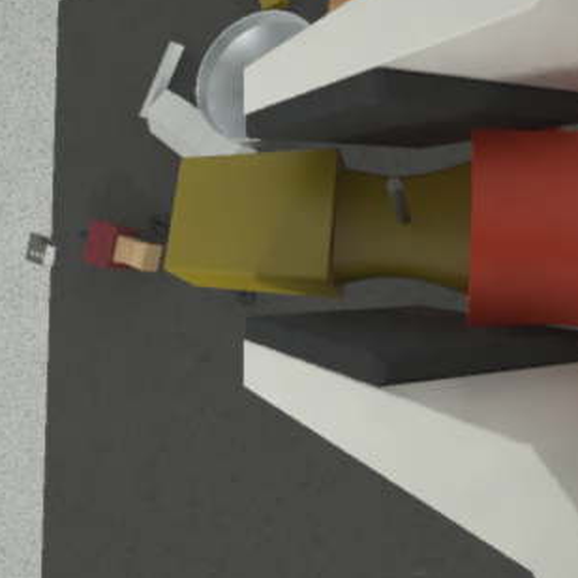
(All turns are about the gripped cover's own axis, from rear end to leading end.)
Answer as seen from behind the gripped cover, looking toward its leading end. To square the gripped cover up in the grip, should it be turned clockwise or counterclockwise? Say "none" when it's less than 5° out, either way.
counterclockwise
